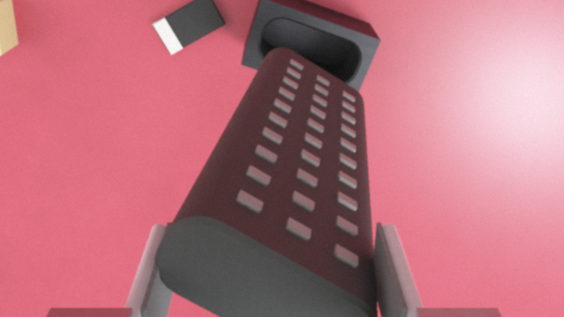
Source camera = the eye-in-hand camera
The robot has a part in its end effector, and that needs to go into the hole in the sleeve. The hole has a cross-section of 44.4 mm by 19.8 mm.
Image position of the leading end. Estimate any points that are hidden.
(311, 89)

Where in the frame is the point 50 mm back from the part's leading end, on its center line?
(301, 134)

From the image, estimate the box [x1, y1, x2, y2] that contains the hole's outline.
[259, 19, 359, 84]

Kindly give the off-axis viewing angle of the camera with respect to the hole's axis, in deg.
15°

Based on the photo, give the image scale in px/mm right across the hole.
2.3

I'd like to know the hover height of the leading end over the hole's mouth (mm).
38.9 mm

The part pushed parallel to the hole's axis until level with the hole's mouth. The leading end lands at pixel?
(306, 61)

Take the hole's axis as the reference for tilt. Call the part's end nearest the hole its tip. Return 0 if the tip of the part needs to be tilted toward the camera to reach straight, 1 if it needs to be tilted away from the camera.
0

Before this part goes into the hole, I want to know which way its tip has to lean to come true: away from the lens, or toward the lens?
Toward the lens

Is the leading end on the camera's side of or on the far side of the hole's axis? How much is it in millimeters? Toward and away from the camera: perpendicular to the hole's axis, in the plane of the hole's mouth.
far side, 3.6 mm

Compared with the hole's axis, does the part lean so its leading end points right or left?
right

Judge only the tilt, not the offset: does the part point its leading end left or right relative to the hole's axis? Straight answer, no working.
right

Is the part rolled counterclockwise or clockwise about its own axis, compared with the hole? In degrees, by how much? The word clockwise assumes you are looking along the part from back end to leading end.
clockwise, 11°

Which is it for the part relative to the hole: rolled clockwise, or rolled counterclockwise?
clockwise

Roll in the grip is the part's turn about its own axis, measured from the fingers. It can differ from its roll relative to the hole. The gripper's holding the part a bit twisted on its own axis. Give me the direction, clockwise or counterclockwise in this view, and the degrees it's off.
Clockwise, 30°

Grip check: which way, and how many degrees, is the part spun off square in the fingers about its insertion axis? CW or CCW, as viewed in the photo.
CW 30°
